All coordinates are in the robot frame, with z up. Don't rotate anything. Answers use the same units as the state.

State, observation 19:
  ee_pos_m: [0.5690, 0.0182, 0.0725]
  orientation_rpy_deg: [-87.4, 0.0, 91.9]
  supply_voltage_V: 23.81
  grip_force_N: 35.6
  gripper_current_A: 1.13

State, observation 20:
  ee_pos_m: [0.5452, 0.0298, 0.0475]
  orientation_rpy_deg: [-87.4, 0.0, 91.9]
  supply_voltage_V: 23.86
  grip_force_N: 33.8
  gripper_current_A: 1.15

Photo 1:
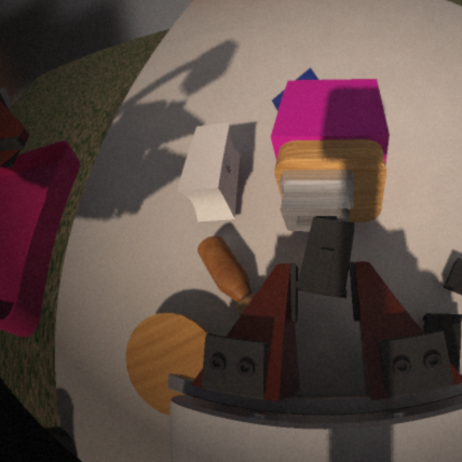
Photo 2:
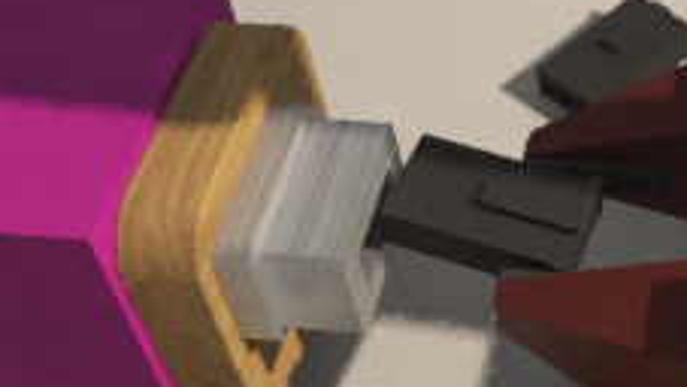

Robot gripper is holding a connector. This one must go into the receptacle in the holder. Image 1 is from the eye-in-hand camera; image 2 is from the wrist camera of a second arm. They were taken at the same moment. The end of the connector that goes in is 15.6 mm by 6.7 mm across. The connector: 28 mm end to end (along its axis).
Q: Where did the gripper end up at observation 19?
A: [0.5690, 0.0182, 0.0725]
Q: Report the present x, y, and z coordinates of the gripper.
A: [0.5452, 0.0298, 0.0475]
